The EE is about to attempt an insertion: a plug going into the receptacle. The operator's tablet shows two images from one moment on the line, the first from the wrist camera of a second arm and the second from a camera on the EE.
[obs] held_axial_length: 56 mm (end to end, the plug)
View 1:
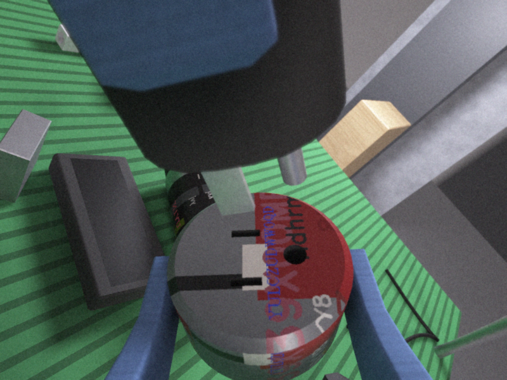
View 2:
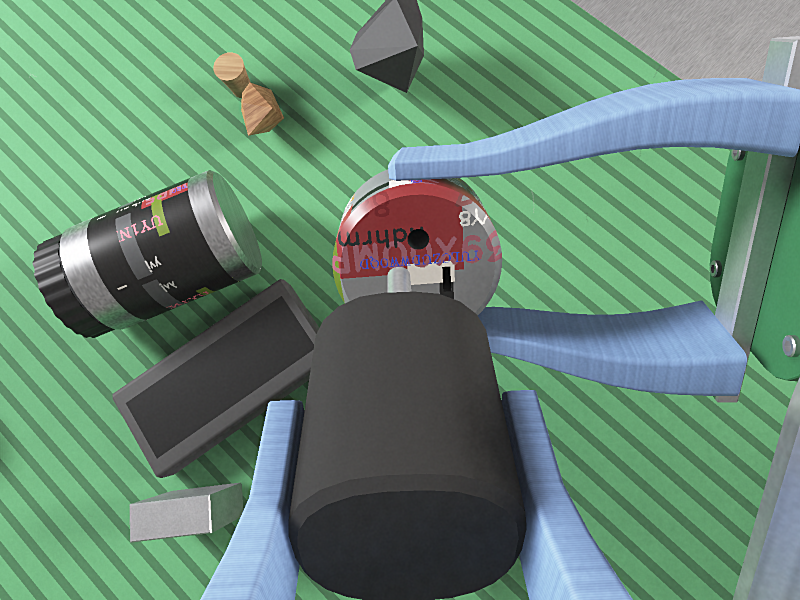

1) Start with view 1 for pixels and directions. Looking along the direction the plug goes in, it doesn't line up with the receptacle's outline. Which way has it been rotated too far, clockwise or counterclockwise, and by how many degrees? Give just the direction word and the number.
clockwise 2

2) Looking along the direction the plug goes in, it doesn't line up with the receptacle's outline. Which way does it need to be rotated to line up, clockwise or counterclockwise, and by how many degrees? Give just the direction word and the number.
counterclockwise 2

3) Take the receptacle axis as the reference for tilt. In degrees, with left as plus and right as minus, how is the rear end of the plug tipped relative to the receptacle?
+12°

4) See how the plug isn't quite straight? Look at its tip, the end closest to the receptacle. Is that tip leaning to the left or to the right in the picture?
Right

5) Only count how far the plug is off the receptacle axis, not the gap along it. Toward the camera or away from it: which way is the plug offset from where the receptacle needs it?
Away

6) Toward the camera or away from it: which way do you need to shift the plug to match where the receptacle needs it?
Toward
